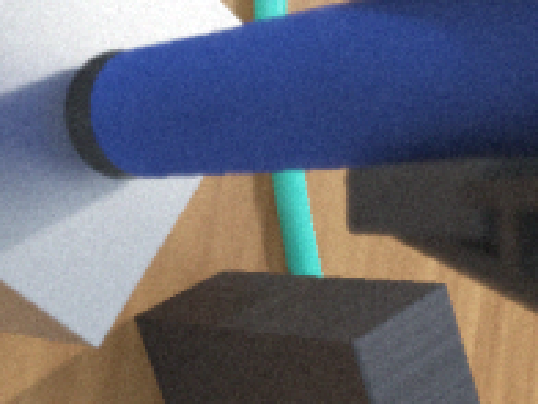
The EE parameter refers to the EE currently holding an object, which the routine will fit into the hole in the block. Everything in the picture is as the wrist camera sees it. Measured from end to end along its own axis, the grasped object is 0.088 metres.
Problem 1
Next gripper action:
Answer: It's lined up and straight, so slide it straight in.

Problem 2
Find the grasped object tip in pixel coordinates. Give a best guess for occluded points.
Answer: x=143, y=113

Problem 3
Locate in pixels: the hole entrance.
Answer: x=125, y=114

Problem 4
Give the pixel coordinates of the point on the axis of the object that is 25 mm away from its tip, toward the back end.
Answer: x=256, y=98

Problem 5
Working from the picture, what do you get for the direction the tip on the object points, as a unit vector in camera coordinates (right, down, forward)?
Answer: [-0.68, 0.04, 0.73]

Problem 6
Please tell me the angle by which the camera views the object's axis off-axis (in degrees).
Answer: 31°

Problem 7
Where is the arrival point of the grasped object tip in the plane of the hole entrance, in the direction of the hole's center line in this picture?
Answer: x=126, y=115

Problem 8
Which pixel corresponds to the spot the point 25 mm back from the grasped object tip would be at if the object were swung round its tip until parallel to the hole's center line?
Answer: x=256, y=97

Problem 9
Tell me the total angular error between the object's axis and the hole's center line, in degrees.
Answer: 0°
